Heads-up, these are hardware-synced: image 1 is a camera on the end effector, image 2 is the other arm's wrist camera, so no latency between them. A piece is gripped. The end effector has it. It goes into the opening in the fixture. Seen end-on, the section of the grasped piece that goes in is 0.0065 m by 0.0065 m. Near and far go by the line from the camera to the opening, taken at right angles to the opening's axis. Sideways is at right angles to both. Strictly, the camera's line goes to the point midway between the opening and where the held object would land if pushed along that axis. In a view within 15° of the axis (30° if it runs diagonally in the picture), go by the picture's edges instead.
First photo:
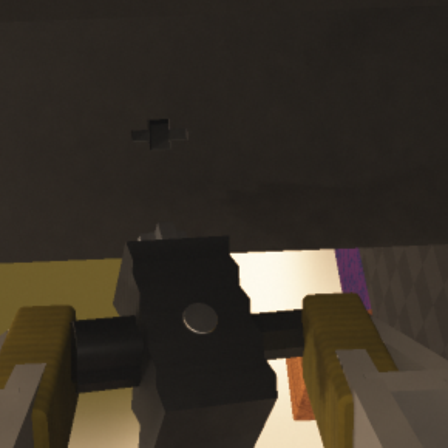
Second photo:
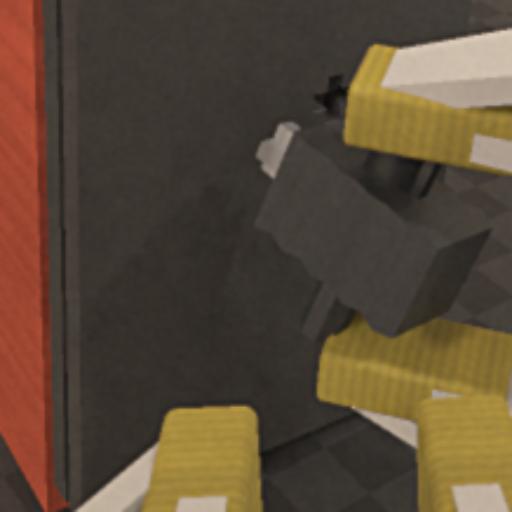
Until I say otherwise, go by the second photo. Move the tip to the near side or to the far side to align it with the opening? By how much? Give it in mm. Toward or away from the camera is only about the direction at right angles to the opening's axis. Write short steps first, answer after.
The second photo: tip at (276, 144), opening at (334, 98)
The first photo: tip at (161, 237), opening at (159, 135)
Let g be the gap along the axis, d the offset away from the second photo's camera, and s the offset downward in the second photo
s ≈ 9.1 mm
In the second photo it looks -2.3 mm out along the axis: 0.71 g + 0.7 d - 0.03 s = -2.3
In the first photo it looks 13.7 mm out along the axis: 0.83 g - 0.41 d + 0.36 s = 13.7
Solving: g = 7.4 mm, d = -10.4 mm
Answer: far side, 10.4 mm

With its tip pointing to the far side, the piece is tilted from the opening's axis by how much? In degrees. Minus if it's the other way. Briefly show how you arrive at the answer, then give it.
If it were straight, the piece would be seen about 45° from end-on
It's seen about 61° from end-on
Its tail end leans 61 - 45 = 16° to the far side, so its tip points to the near side
Answer: -16

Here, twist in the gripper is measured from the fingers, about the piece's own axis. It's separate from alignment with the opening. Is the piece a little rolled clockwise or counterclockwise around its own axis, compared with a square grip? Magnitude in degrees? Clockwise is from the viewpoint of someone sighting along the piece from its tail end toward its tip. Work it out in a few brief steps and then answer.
Across its tip, its midline runs from (266, 166) to (285, 121)
Square in the fingers, that would run from (270, 164) to (281, 123)
So it's rolled about 12° clockwise
Answer: clockwise, 12 deg

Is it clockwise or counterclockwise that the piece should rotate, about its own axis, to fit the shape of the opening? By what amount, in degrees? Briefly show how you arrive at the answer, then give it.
Across its tip, its midline runs from (266, 166) to (285, 121)
Matched to the opening, that would run from (271, 164) to (281, 123)
So it's rolled about 14° clockwise
Answer: counterclockwise, 14 deg
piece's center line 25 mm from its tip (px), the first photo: (206, 414)
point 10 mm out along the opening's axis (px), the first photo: (160, 206)
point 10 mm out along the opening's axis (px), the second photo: (379, 133)
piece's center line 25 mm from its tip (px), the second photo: (429, 270)
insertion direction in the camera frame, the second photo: [-0.57, -0.41, 0.71]
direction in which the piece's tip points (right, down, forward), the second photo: [-0.70, -0.52, 0.48]
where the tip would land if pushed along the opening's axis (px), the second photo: (245, 117)
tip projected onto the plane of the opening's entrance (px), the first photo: (160, 189)

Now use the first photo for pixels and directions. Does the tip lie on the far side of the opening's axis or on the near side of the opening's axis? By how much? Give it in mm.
far side, 13.8 mm

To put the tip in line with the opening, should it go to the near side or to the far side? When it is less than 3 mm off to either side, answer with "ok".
near side
